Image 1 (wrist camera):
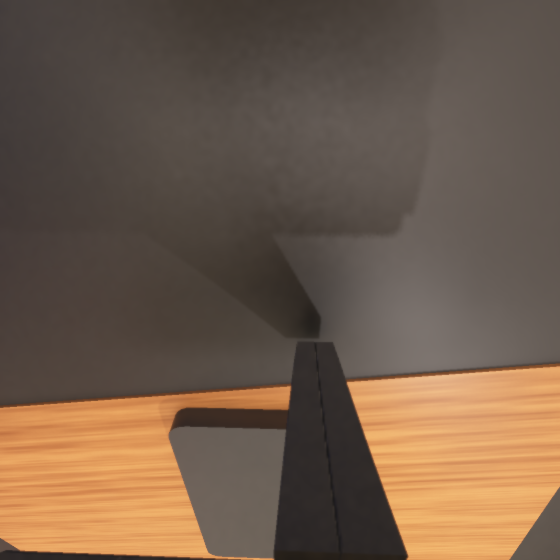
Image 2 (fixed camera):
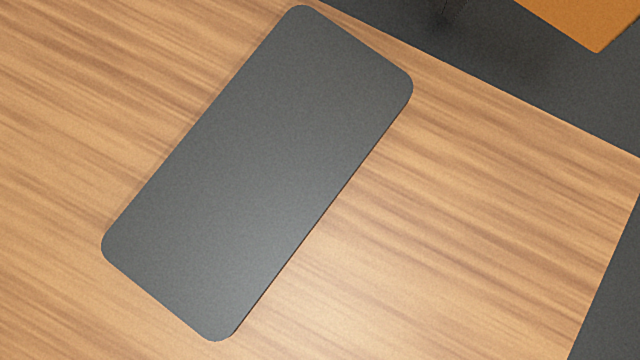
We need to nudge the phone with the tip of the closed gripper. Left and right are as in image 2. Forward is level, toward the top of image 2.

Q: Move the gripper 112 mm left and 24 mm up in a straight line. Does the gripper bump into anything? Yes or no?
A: No
